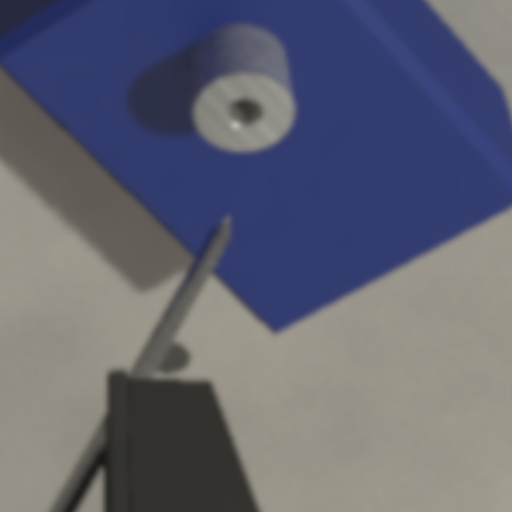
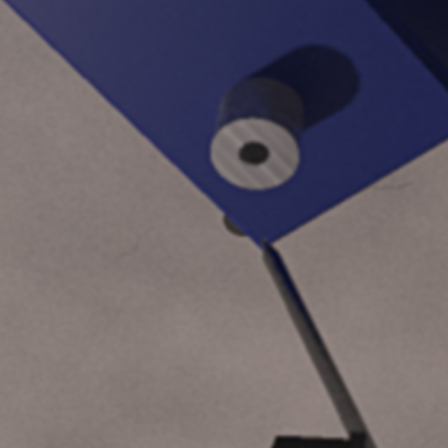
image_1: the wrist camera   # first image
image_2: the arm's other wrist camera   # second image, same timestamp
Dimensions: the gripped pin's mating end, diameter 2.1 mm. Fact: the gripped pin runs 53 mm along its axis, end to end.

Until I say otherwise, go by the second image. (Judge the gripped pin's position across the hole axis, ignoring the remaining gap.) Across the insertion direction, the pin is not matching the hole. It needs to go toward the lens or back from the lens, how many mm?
Back from the lens, 0.8 mm.

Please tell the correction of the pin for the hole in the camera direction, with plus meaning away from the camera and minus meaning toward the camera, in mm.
+0.8 mm
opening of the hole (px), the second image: (254, 154)
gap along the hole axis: 15.5 mm
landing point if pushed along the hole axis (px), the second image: (275, 152)
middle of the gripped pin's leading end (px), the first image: (230, 217)
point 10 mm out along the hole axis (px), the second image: (245, 208)
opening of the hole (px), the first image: (244, 113)

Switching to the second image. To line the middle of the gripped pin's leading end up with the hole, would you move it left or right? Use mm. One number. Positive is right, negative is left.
-2.5
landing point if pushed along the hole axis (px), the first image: (219, 115)
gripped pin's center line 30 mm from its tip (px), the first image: (109, 429)
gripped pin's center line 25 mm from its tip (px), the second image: (342, 401)
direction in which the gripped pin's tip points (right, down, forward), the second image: [-0.39, -0.47, 0.79]

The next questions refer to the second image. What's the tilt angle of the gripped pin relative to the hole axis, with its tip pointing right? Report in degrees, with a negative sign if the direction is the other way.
-24.9

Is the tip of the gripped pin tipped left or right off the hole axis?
left
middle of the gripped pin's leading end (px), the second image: (262, 238)

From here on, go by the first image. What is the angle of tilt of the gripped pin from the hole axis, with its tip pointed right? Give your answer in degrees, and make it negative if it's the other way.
24.3
